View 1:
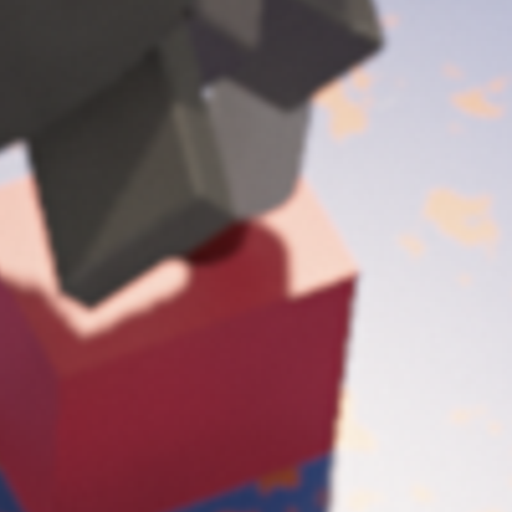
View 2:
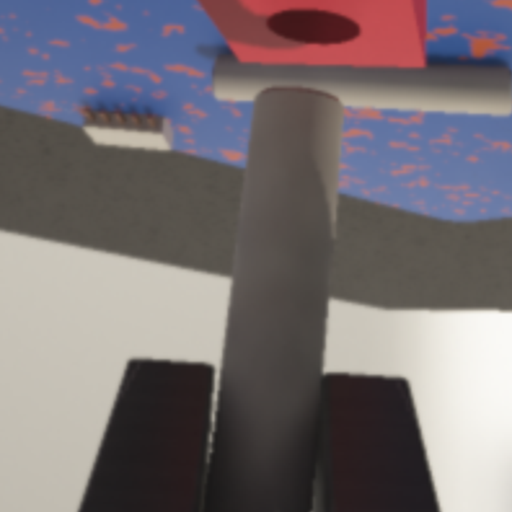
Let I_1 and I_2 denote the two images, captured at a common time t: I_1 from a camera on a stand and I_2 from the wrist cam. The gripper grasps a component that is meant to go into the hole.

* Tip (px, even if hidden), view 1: [247, 179]
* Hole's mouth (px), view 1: [195, 222]
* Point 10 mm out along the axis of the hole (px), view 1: [199, 167]
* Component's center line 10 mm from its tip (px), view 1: [256, 123]
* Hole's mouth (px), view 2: [313, 27]
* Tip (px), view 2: [299, 97]
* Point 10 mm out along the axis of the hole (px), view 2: [306, 104]
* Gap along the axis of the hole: 8 mm
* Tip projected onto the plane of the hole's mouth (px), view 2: [305, 41]
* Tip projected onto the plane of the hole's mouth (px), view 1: [243, 221]
